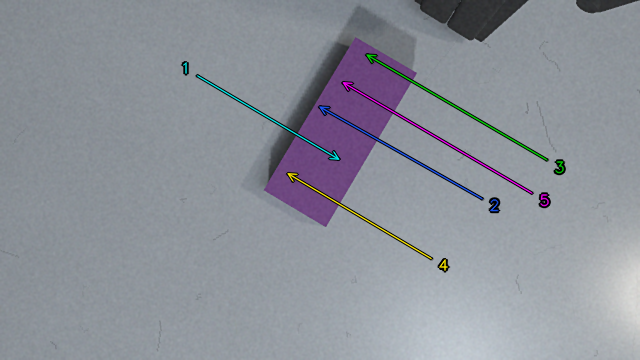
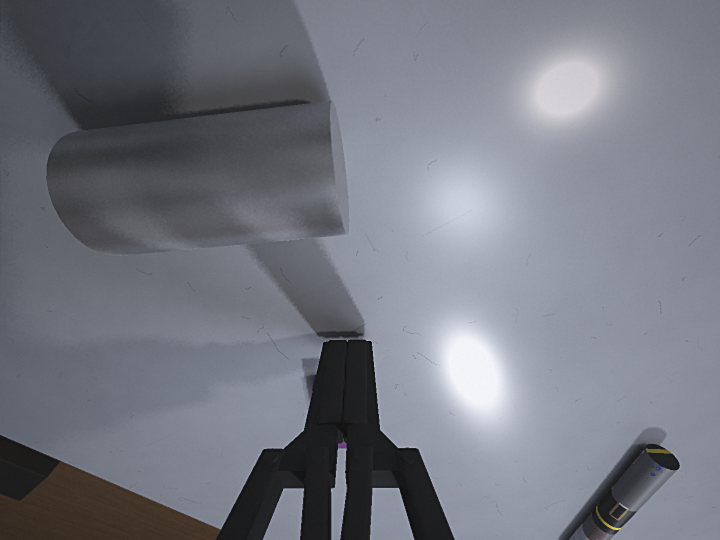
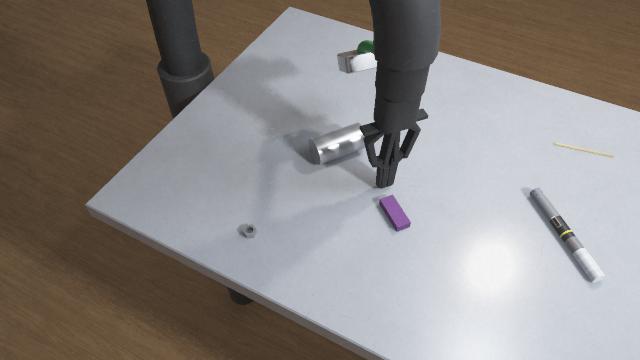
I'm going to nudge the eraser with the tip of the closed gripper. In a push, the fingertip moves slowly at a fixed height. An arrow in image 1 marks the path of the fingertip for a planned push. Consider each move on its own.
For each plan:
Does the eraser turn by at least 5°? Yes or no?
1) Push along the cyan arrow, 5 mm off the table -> Yes
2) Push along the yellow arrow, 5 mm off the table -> Yes
